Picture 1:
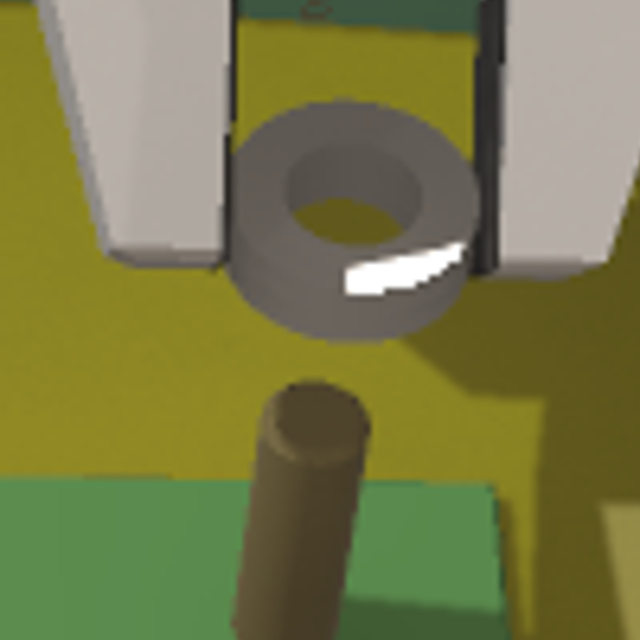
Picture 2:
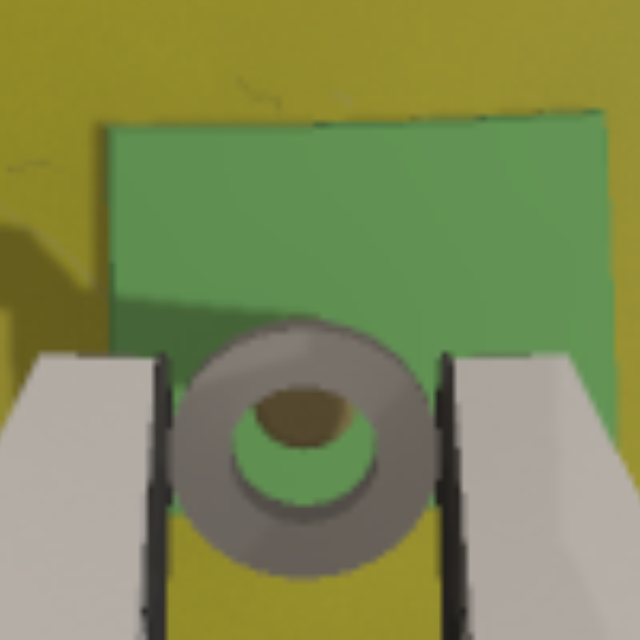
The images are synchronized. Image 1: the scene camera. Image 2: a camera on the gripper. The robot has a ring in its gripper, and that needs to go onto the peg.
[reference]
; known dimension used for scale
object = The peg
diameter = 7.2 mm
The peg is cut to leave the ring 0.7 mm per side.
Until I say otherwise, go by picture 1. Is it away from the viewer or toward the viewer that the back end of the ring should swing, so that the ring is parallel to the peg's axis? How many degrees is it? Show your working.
Leading end at (344, 250)
10 mm back along its center line: (361, 146)
If it were straight, that would be at (360, 146)
The difference has a component of 0.2 px away from the viewer
At about 11.92 px/mm, that's 0.2 / 11.92 = 0.0 mm
Its back end leans asin(0.0 / 10) = 0° that way
Final answer: 0°

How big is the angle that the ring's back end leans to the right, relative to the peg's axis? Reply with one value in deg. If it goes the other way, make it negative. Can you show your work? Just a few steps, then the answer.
Leading end at (344, 250)
10 mm back along its center line: (361, 146)
If it were straight, that would be at (360, 146)
The difference has a component of 0.8 px to the right
At about 16.16 px/mm, that's 0.8 / 16.16 = 0.0 mm
Its back end leans asin(0.0 / 10) = 0° that way
Final answer: 0
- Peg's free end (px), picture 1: (316, 416)
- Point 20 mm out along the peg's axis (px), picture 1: (347, 216)
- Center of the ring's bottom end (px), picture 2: (304, 439)
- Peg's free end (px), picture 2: (304, 403)
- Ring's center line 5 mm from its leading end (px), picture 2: (303, 454)
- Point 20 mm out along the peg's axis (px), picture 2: (304, 456)
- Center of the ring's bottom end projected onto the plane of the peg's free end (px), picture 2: (304, 395)
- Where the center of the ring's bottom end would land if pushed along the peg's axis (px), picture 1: (317, 423)
